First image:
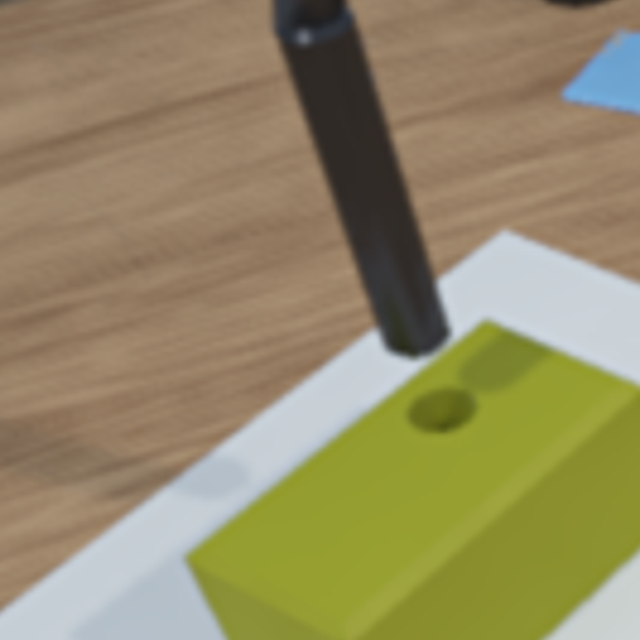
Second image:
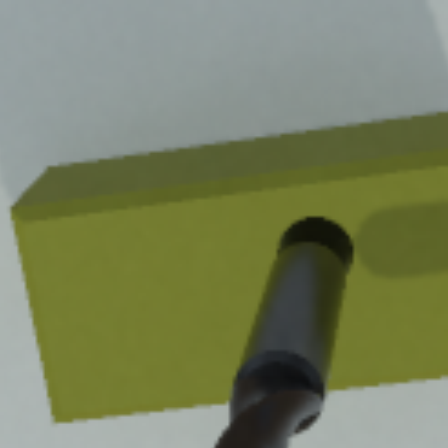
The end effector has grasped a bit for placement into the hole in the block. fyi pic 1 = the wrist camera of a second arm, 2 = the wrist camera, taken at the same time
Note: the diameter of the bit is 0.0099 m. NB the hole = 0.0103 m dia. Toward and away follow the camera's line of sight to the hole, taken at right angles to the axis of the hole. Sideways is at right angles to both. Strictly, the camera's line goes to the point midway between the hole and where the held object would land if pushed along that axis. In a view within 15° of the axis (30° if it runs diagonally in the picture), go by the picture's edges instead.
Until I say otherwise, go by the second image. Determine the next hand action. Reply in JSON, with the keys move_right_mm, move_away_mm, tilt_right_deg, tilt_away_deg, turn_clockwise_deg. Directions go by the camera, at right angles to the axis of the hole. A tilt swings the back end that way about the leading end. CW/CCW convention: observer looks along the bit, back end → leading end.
{"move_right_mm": 0.1, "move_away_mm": 0.0, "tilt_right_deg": 0, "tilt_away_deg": 0, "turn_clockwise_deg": 0}
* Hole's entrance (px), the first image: [442, 410]
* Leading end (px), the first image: [418, 342]
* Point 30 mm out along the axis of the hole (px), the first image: [381, 227]
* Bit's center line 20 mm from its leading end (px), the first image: [377, 214]
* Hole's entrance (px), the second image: [315, 253]
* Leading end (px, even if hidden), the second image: [308, 277]
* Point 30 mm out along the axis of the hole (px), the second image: [297, 318]
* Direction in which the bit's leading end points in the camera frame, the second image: [0.10, -0.30, 0.95]
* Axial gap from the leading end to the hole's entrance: 12 mm
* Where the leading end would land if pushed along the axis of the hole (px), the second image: [314, 252]
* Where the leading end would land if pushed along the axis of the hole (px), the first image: [441, 410]
